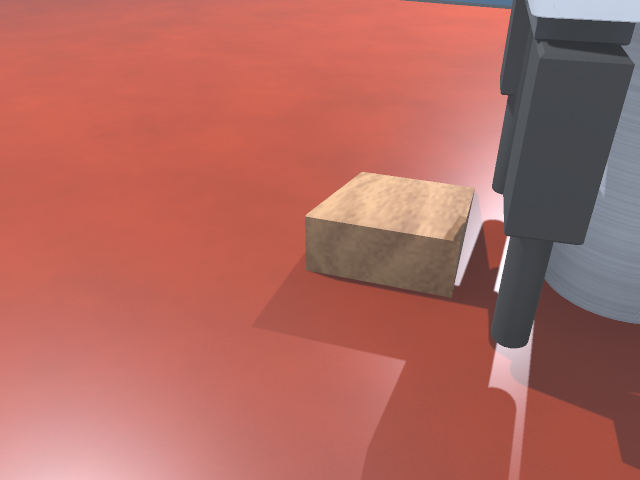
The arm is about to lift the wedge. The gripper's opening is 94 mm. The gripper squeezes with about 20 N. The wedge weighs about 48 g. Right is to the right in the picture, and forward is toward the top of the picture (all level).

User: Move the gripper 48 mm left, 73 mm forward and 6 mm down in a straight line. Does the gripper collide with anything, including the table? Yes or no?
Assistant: Yes
